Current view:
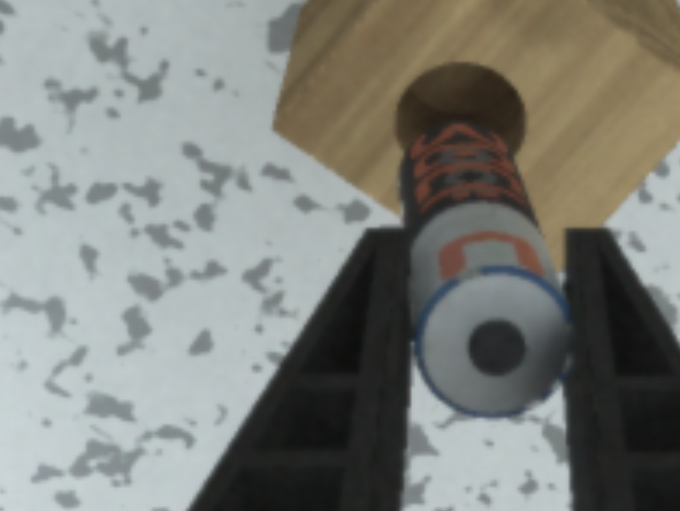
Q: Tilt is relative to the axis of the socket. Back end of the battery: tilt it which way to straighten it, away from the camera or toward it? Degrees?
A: Away from the camera, 10°

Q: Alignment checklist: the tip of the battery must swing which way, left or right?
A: right

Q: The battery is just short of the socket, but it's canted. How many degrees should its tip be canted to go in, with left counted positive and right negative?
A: -4°
